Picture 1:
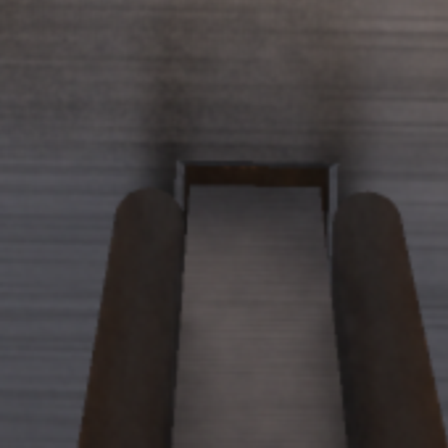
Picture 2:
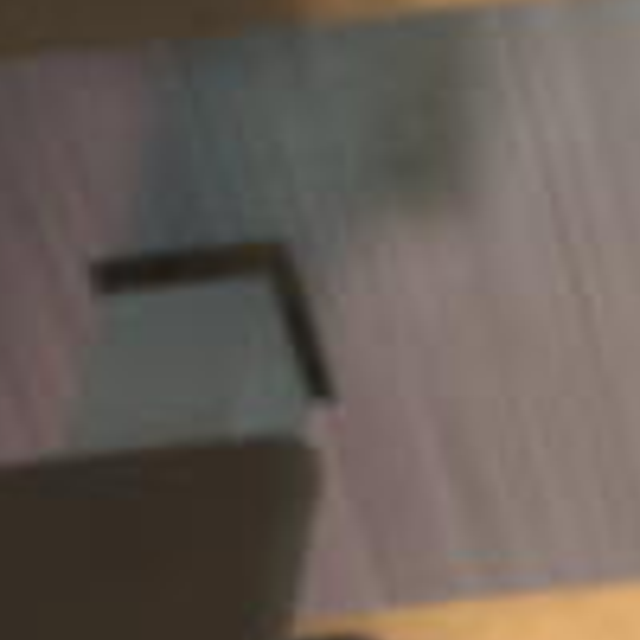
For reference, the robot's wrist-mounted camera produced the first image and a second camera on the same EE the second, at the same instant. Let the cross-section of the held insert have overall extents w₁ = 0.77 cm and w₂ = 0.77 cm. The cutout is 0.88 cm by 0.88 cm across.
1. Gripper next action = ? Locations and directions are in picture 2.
It's lined up and straight, so slide it straight in.
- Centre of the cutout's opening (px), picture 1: (255, 238)
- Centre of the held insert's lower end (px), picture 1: (253, 248)
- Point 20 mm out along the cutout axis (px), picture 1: (257, 371)
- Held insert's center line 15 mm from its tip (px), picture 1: (255, 346)
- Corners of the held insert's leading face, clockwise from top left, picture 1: (189, 185), (319, 187), (316, 311), (187, 309)
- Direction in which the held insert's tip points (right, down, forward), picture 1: [0.00, -0.16, 0.99]
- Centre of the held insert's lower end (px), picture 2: (209, 351)
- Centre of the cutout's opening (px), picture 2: (215, 332)
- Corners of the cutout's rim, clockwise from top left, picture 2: (96, 267), (281, 245), (330, 395), (152, 415)
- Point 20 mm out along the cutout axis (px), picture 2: (144, 615)
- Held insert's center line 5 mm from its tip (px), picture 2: (192, 418)
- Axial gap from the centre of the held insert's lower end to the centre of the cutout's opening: 1.7 mm
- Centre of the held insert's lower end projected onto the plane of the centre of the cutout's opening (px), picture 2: (214, 329)
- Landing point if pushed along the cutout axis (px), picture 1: (253, 239)
